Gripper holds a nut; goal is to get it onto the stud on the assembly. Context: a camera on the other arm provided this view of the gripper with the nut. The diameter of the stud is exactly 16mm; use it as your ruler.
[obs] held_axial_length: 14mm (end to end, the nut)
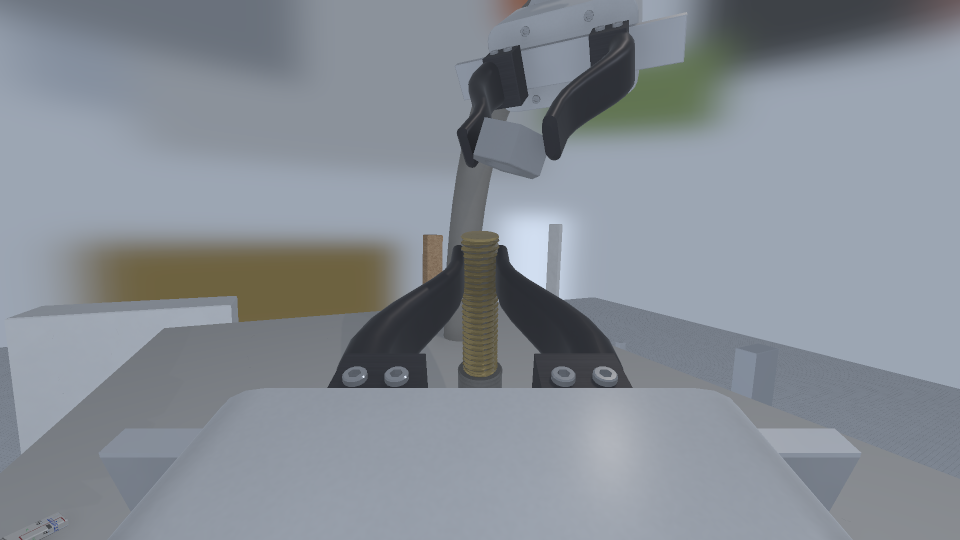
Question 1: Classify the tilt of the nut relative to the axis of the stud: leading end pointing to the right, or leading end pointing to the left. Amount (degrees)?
17° left
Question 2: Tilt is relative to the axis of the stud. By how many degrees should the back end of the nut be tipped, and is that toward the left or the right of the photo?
17°, toward the left.
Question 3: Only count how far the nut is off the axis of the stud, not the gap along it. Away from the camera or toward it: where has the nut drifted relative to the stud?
Away from it
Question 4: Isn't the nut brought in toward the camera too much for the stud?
No
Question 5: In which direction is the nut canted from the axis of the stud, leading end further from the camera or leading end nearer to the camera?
nearer
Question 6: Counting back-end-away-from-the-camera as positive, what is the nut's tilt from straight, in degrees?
11 degrees
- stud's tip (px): (480, 234)
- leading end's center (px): (504, 167)
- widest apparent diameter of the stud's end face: 36 px
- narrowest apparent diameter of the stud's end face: 9 px
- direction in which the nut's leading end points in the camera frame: [-0.30, 0.94, 0.15]
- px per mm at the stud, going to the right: 2.5
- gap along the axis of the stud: 25.9 mm
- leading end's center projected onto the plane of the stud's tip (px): (503, 233)
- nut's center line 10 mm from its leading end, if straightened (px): (505, 140)
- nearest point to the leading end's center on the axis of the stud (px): (480, 168)
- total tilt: 20°
